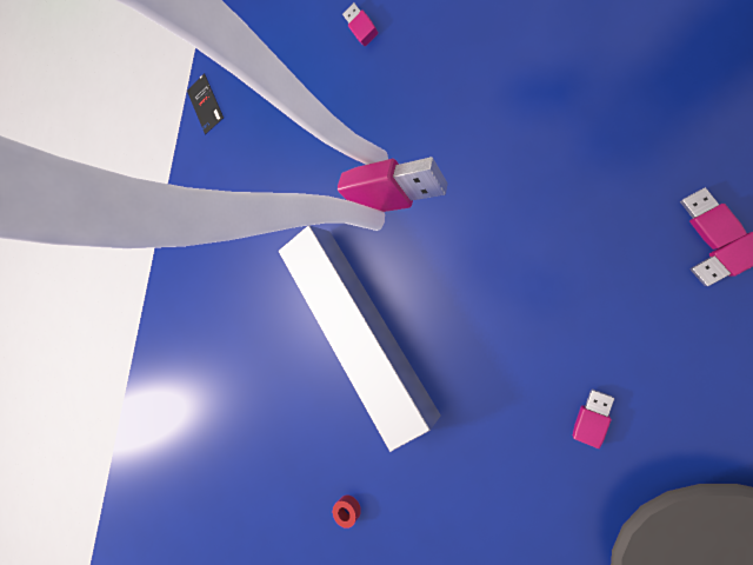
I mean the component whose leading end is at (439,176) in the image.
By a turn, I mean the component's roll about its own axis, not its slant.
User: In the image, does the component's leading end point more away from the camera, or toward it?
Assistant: toward
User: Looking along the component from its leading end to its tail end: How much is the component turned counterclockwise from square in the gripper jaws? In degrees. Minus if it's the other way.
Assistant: -25
